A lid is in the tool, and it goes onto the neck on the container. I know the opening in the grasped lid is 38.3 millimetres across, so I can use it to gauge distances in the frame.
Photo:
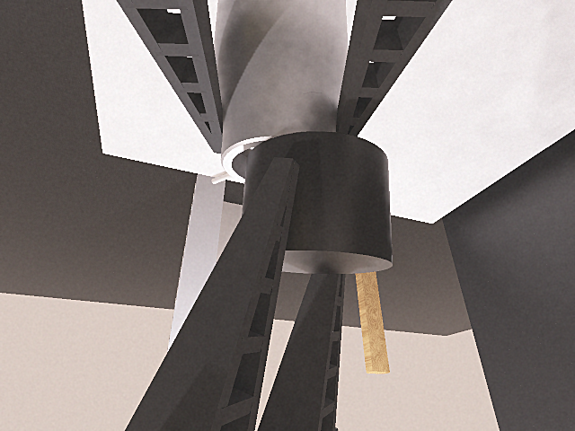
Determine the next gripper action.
Shift the lid 11.8 mm left and 3.0 mm away from the camera. Then guide it straight on.

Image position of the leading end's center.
[315, 166]

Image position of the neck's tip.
[278, 167]

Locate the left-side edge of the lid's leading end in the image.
[247, 164]

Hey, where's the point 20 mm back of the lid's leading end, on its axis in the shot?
[314, 228]

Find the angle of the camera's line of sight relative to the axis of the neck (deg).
64.6°

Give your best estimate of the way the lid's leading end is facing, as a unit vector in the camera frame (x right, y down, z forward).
[0.05, -0.96, 0.28]

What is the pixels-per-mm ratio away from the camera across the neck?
1.4

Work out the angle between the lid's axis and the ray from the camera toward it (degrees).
65.3°

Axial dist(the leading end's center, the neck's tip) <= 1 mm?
Yes

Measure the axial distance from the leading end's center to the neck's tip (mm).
1.0 mm

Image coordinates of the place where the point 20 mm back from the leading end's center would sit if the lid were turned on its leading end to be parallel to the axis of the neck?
[316, 228]

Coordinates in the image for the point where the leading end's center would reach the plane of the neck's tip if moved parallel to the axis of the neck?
[315, 163]
